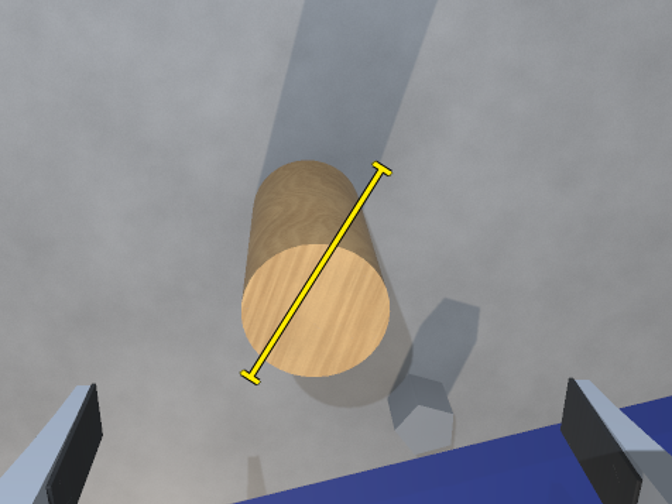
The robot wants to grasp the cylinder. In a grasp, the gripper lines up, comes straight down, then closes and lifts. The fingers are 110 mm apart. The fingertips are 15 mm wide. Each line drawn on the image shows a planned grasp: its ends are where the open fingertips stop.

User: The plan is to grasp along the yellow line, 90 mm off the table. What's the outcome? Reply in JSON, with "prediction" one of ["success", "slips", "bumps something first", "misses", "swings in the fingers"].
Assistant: {"prediction": "success"}
